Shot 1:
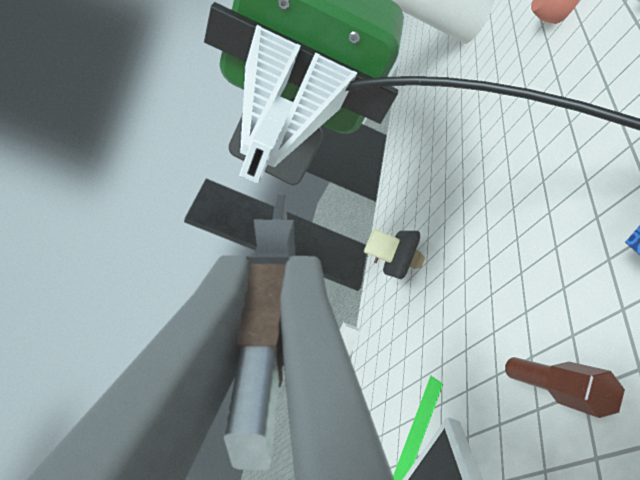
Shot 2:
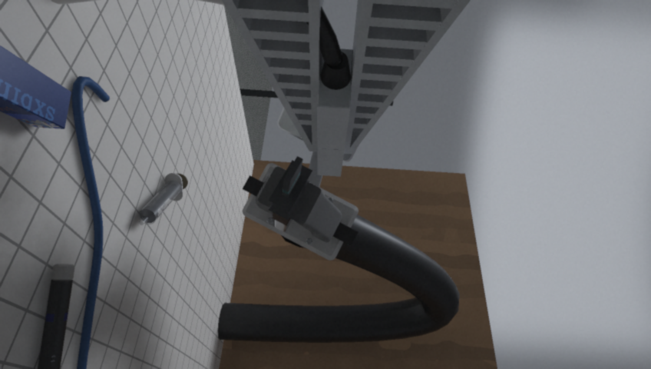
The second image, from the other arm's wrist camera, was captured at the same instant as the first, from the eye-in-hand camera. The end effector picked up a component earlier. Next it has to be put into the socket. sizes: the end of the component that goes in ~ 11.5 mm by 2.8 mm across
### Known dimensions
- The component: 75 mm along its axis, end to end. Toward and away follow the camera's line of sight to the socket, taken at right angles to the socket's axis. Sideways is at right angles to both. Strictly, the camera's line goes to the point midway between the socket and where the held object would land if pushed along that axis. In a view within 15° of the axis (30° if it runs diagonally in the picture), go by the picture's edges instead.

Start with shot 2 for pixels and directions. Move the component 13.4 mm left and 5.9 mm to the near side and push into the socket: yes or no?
No. That move goes the wrong way. Tilt the component's rear end 7.0° right, pivoting on its tip. Roll it 22.7° clockwise, as seen from its rear end. Move the component 13.4 mm right and 5.9 mm to the near side. Then guide it straight in.
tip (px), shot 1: x=282, y=209
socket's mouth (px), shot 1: x=255, y=162
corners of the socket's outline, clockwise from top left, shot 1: x=256, y=147, x=264, y=150, x=254, y=177, x=246, y=173
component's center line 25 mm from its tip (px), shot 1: x=274, y=265
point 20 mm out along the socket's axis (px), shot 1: x=240, y=192
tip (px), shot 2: x=293, y=168
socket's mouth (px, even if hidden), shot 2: x=330, y=153
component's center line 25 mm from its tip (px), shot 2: x=290, y=189
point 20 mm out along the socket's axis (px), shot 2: x=329, y=175
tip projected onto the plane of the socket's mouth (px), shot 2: x=289, y=139
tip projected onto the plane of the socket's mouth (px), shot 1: x=296, y=169
